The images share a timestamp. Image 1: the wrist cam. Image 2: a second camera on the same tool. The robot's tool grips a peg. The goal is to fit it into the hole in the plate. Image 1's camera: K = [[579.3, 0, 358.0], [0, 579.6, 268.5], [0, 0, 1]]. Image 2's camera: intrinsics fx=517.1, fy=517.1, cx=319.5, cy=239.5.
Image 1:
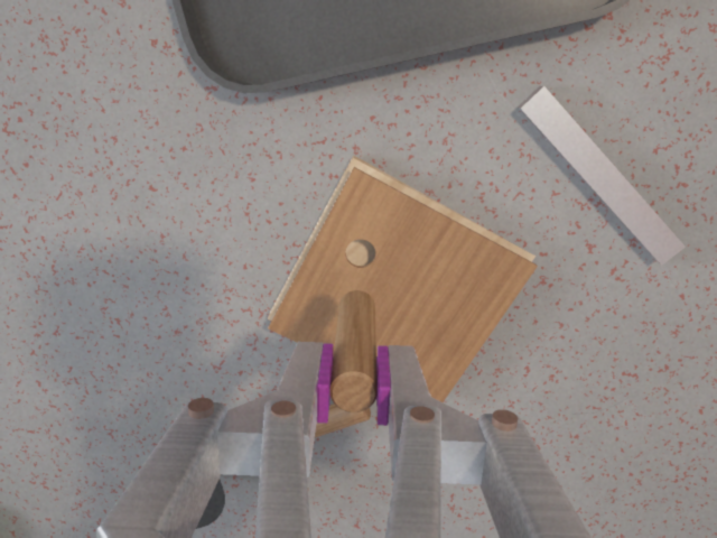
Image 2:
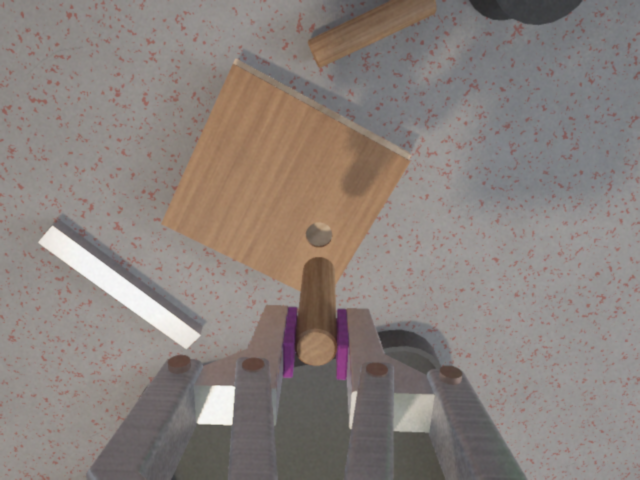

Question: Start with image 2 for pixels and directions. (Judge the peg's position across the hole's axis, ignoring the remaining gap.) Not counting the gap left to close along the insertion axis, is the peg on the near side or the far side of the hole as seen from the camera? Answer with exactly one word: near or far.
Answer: near
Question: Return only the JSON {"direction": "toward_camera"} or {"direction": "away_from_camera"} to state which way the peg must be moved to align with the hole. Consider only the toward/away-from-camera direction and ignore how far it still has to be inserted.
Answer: {"direction": "away_from_camera"}
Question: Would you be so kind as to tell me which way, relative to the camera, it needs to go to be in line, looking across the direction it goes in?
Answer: Away from the camera
